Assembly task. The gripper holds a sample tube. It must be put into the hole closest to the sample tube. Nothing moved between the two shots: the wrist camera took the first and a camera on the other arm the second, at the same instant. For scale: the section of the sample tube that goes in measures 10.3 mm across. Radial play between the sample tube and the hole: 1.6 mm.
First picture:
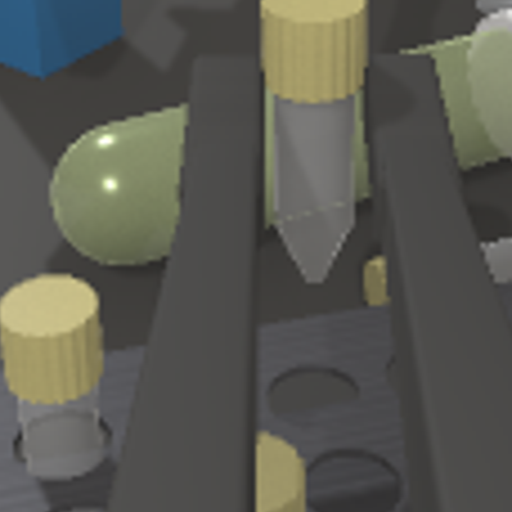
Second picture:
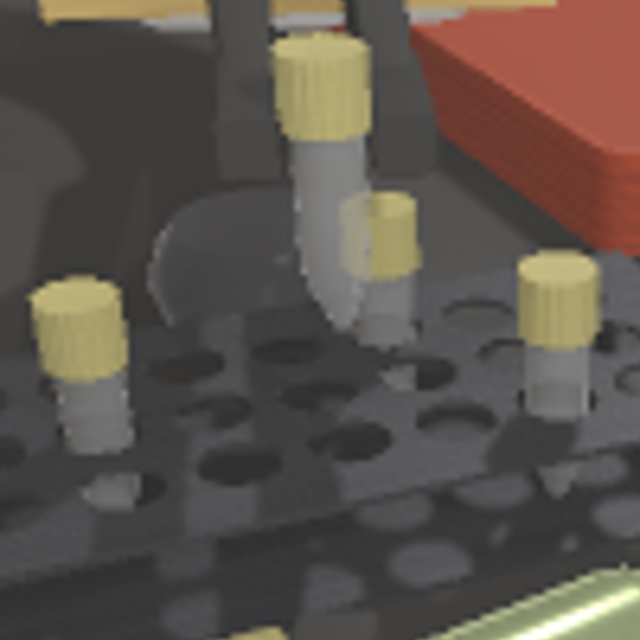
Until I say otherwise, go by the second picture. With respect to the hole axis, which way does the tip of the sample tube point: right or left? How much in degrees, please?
0 degrees
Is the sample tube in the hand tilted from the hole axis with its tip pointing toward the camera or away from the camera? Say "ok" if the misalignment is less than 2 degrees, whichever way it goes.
ok
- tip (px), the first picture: [313, 277]
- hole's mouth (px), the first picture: [313, 396]
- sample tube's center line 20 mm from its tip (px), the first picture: [313, 152]
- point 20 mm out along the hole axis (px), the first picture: [313, 282]
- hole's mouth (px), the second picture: [350, 440]
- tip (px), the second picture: [341, 326]
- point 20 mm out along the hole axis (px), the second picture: [341, 326]
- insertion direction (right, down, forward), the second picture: [-0.02, 0.82, 0.58]
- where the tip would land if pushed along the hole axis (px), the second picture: [350, 443]
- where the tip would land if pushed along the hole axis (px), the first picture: [313, 392]
